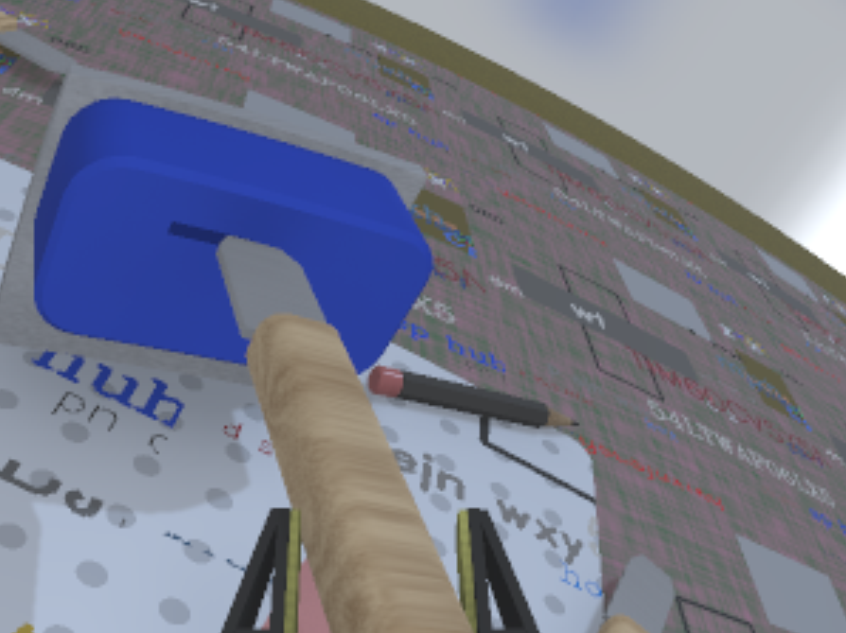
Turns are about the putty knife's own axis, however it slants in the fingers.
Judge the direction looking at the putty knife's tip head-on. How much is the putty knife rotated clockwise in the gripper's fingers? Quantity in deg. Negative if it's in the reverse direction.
-24.8

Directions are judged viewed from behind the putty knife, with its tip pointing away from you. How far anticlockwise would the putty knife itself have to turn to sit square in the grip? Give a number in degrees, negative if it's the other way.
24.8
